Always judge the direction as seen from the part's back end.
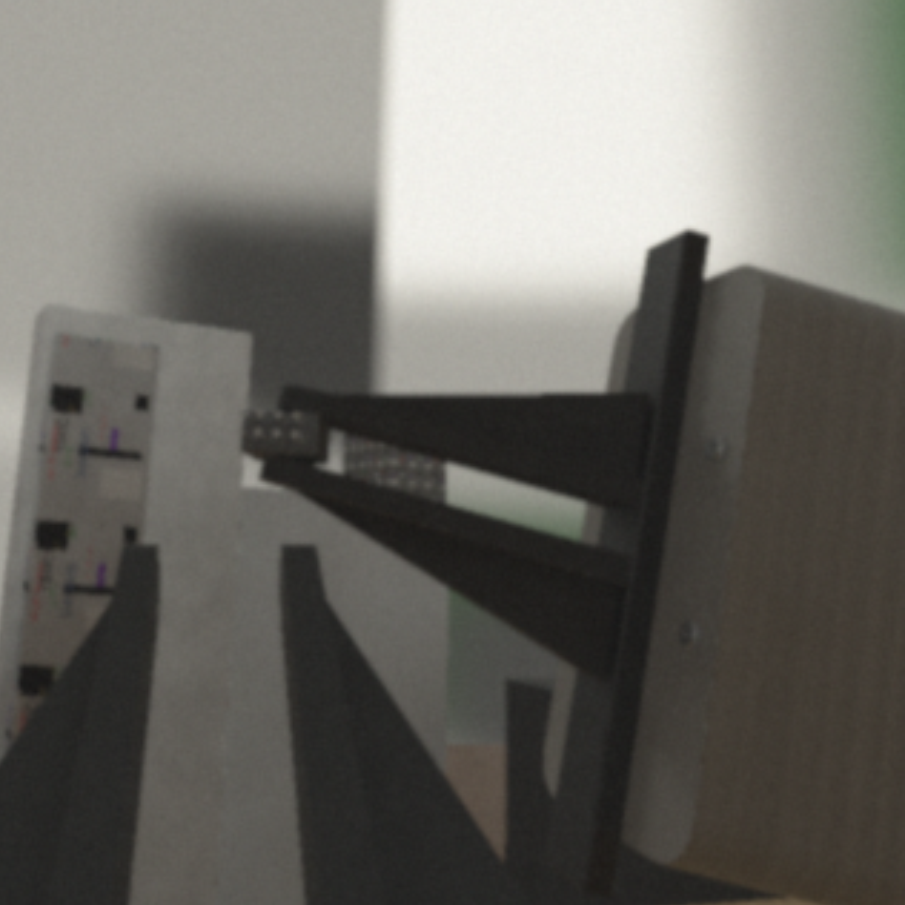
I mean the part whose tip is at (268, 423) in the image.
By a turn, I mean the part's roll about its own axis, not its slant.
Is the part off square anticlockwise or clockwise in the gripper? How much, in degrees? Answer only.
clockwise, 9°
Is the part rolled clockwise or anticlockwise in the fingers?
clockwise
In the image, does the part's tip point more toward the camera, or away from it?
toward
